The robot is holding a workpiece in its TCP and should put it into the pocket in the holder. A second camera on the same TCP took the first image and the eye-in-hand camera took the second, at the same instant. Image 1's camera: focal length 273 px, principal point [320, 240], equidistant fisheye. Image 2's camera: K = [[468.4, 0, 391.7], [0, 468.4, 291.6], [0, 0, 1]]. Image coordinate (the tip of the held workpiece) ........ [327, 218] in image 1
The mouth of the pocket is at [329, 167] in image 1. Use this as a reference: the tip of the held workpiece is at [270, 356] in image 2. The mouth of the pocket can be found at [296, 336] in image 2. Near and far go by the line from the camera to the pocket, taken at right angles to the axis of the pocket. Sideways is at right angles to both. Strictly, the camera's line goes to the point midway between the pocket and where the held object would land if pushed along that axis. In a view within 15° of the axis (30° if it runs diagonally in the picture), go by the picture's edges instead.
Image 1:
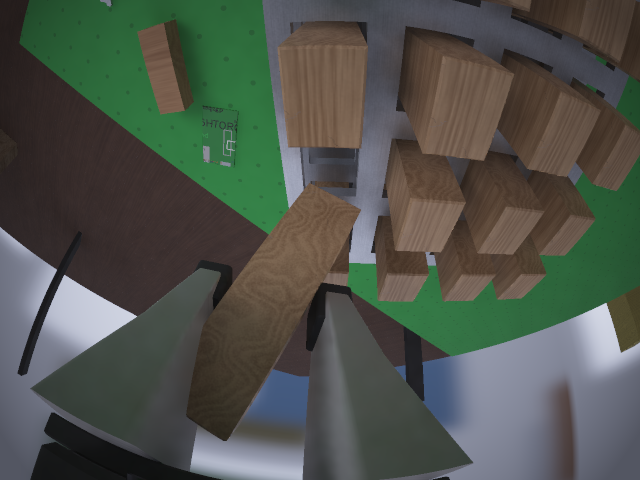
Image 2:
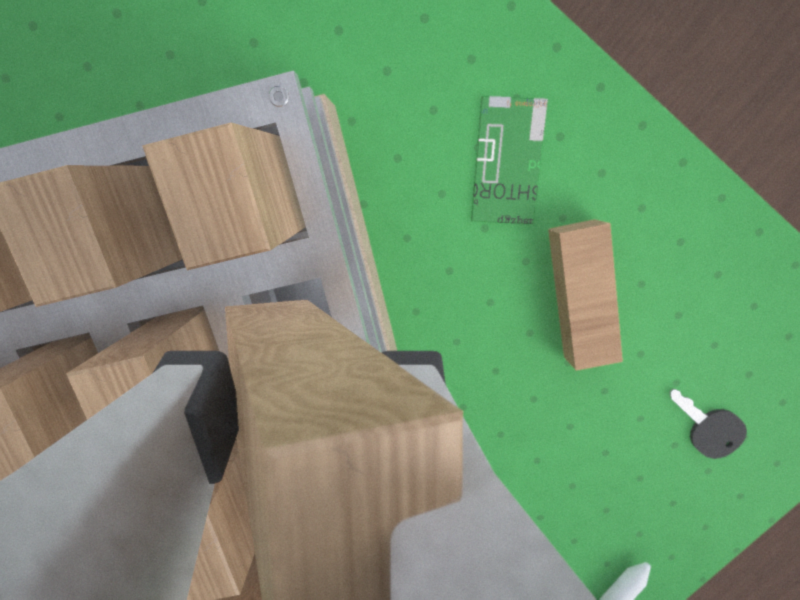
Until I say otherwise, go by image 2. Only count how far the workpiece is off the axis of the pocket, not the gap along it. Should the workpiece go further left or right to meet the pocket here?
right

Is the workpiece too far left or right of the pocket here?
left

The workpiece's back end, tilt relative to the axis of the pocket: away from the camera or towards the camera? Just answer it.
Towards

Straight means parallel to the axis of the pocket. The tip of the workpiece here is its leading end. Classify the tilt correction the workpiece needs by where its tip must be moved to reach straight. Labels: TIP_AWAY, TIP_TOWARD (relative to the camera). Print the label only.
TIP_TOWARD

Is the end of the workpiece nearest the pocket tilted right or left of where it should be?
left

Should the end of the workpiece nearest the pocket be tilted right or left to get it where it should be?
right

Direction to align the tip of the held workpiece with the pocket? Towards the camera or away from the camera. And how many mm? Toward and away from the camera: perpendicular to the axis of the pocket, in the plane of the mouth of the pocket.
Away, 3 mm

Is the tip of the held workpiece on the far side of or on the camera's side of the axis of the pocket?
Camera's side

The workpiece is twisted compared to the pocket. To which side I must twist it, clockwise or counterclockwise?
Counterclockwise

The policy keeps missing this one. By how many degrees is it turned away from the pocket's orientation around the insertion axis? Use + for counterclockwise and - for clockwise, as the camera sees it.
-14°
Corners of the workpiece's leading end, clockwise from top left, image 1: [311, 184], [359, 208], [340, 247], [301, 226]
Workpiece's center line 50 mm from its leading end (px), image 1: [254, 332]
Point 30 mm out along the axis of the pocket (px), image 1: [326, 218]
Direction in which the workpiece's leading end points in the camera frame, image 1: [0.45, -0.72, 0.53]
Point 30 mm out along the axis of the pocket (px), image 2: [272, 378]
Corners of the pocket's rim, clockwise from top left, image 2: [241, 296], [320, 277], [348, 375], [273, 392]
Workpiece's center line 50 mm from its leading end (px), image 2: [312, 438]
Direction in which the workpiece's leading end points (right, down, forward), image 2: [-0.37, -0.13, 0.92]
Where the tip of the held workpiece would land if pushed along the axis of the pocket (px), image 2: [291, 323]
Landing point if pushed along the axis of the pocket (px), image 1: [330, 175]
